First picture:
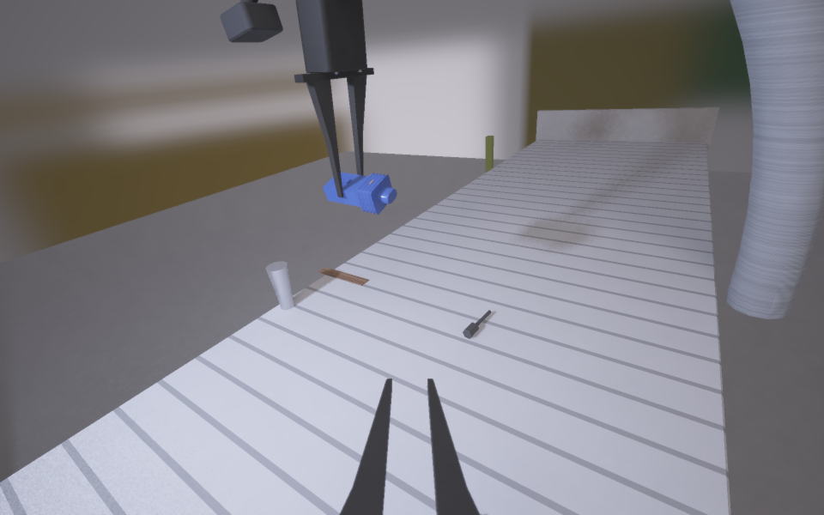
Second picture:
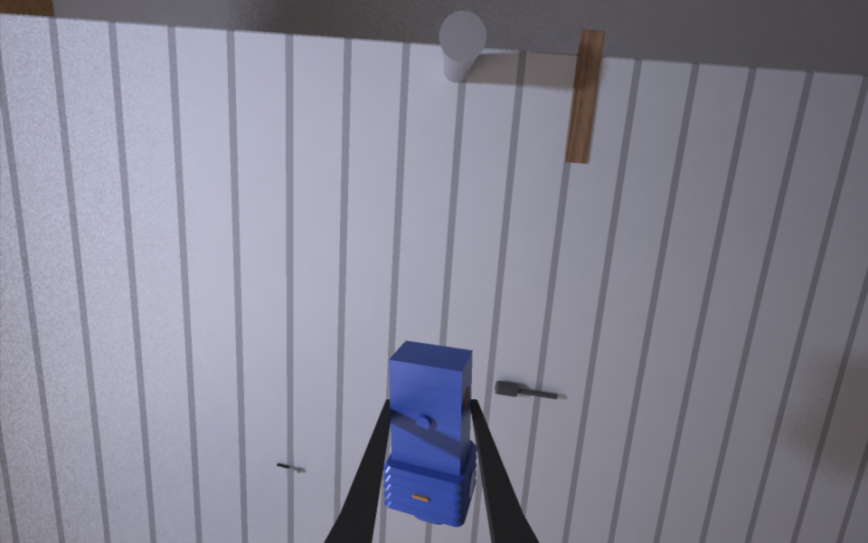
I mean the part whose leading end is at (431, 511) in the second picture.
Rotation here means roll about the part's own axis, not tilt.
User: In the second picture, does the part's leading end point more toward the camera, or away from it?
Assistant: Away
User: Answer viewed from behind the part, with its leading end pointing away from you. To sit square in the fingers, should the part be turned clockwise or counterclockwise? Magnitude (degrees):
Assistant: Counterclockwise, 18 degrees
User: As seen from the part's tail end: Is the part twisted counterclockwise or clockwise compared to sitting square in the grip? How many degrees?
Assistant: Clockwise, 18 degrees
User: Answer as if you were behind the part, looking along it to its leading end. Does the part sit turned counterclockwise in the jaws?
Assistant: No
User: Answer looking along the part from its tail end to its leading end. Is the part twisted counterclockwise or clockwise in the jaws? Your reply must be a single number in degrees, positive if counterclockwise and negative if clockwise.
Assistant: -18
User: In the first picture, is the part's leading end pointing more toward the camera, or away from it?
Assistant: Toward
